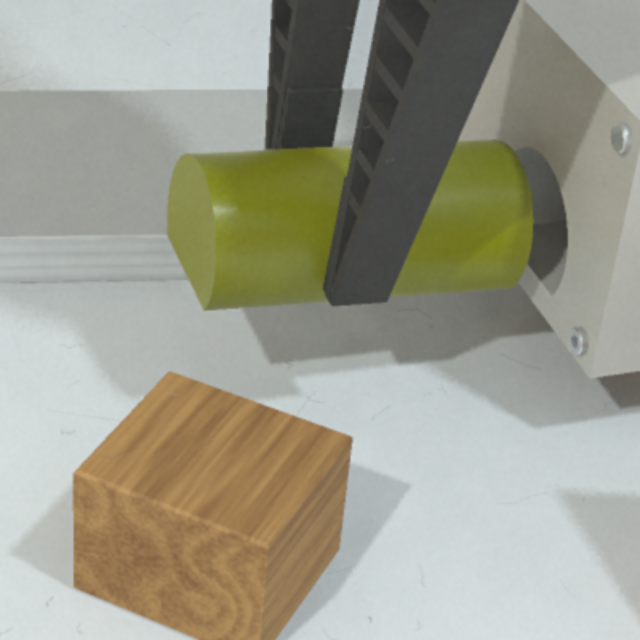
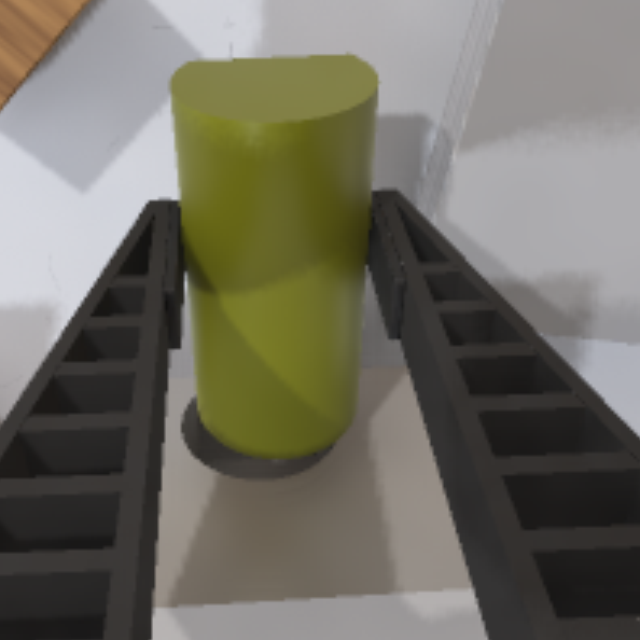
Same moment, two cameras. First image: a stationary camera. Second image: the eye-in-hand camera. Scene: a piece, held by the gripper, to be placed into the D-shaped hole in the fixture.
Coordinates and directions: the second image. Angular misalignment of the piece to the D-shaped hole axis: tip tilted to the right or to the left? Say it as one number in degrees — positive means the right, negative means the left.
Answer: 0
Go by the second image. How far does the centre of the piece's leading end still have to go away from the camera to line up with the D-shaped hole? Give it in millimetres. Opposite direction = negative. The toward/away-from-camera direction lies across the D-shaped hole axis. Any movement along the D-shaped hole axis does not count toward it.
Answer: 0.5
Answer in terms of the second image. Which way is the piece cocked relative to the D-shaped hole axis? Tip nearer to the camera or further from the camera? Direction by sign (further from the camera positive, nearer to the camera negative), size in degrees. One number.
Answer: 4
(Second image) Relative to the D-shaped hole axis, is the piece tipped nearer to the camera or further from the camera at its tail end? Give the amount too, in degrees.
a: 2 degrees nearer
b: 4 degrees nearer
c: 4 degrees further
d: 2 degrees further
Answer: b
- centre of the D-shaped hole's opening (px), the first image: (532, 224)
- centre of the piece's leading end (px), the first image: (496, 216)
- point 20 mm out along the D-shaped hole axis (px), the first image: (443, 235)
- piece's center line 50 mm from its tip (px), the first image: (270, 230)
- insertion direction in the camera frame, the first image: [0.96, -0.14, 0.26]
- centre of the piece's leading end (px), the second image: (276, 397)
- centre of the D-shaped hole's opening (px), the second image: (260, 421)
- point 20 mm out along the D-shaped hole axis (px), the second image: (258, 341)
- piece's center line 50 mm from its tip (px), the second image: (274, 175)
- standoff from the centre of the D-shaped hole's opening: 6.7 mm
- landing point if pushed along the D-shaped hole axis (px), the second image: (277, 423)
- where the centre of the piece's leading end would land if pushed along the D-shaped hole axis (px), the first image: (526, 212)
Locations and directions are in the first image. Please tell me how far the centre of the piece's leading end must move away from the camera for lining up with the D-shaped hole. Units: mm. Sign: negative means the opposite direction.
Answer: -2.4
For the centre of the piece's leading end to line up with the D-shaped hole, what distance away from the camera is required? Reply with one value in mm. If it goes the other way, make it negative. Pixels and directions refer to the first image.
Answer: -2.4
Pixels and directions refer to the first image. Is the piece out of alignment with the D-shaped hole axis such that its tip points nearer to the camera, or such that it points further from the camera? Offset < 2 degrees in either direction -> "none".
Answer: further
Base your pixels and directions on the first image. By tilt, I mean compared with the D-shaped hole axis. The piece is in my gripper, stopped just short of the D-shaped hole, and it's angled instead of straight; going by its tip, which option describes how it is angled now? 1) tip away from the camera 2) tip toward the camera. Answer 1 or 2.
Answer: 1
